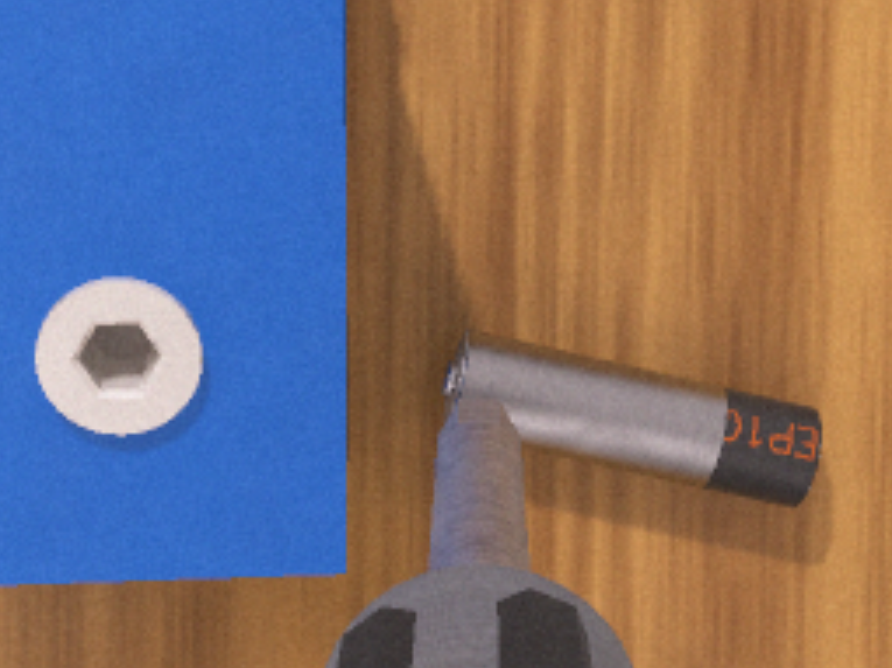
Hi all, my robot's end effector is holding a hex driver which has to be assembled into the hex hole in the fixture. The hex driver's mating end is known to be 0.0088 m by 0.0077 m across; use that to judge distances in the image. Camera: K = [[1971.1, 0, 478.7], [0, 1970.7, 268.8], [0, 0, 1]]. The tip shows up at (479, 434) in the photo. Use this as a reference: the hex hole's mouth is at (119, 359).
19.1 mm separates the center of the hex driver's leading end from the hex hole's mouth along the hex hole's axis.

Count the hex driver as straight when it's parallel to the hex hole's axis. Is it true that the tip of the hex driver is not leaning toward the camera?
Yes
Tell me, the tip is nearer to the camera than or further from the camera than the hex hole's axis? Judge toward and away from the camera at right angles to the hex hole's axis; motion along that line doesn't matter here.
Further
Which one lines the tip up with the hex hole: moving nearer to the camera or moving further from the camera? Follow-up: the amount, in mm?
Nearer, 3 mm
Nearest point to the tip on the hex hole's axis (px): (106, 429)
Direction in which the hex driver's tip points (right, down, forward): [0.00, -0.20, 0.98]
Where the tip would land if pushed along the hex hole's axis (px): (462, 366)
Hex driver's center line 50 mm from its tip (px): (479, 603)
